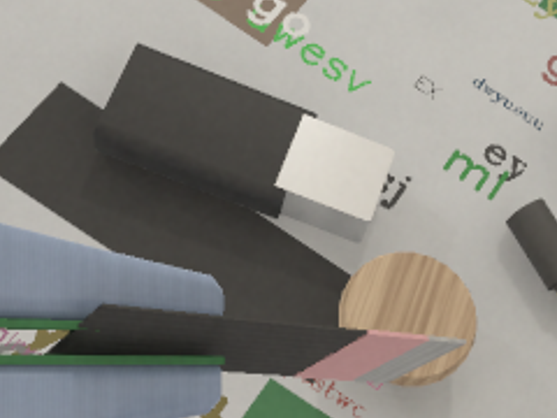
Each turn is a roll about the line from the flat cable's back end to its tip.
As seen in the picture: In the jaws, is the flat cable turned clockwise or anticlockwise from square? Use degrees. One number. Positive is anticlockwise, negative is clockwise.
+19
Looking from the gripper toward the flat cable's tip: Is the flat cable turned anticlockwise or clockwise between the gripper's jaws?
Anticlockwise
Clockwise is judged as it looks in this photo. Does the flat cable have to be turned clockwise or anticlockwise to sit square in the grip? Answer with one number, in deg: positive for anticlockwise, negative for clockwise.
-19
